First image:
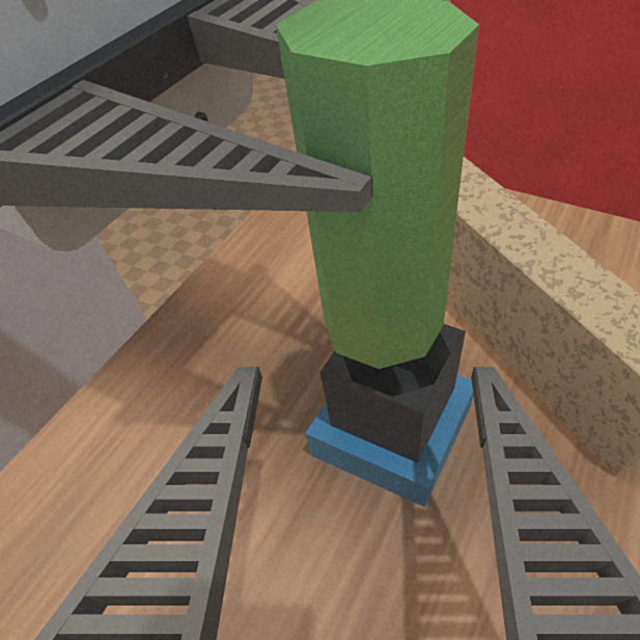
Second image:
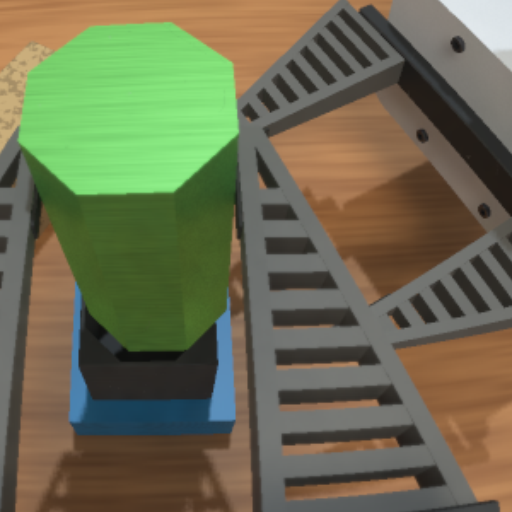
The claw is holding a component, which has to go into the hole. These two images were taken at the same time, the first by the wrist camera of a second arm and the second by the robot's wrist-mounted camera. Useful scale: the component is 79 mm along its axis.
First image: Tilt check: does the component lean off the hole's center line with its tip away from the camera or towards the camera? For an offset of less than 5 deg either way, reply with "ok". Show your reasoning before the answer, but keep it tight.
If it were straight, the component would be seen about 42° from end-on
It's seen about 45° from end-on
Its upper end leans 45 - 42 = 3° away from the camera, so its tip points towards the camera
Answer: ok

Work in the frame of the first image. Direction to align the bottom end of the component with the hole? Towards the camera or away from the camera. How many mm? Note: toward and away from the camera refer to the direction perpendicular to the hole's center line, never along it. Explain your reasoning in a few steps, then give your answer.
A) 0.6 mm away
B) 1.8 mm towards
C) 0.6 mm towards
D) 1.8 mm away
The first image: tip at (383, 322), hole at (394, 350)
The second image: tip at (157, 286), hole at (147, 301)
Let g be the gap along the axis, d the offset away from the first image's camera, and s the offset to the right in the first image
s ≈ -3.8 mm
In the first image it looks 8.9 mm out along the axis: 0.63 g + 0.78 d + 0.01 s = 8.9
In the second image it looks 3.0 mm across the axis (right is positive): -0.93 d - 0.36 s = 3.0
Solving: g = 16.4 mm, d = -1.8 mm
Answer: D
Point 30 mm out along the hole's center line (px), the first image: (395, 287)
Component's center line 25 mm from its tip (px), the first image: (381, 258)
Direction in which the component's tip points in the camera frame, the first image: [0.02, 0.59, 0.81]
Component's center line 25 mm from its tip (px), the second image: (150, 245)
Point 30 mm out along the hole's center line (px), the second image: (143, 254)
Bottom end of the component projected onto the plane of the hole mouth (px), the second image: (159, 310)
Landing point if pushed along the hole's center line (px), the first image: (383, 354)
